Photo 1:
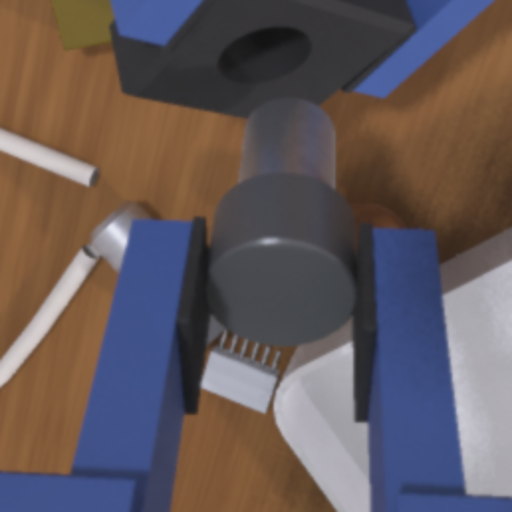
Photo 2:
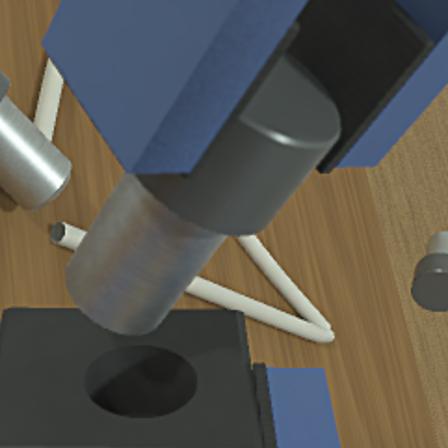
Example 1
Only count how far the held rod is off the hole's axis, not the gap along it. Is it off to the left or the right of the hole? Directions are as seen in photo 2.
left
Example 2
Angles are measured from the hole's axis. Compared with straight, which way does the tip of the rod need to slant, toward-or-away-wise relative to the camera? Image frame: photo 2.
Toward the camera
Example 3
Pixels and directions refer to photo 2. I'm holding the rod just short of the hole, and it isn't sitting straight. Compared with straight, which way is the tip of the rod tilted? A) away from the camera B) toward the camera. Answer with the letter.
A
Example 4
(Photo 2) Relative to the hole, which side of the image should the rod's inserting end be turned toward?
Right
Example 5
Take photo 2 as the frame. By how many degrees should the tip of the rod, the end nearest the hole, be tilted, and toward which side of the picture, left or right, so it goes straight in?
27° to the right
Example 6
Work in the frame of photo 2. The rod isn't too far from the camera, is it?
Yes, it is.
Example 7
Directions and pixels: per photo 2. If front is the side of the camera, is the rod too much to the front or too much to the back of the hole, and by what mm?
Too much to the back, 3.9 mm.
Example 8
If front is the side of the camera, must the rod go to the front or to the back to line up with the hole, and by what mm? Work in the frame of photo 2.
To the front, 3.9 mm.
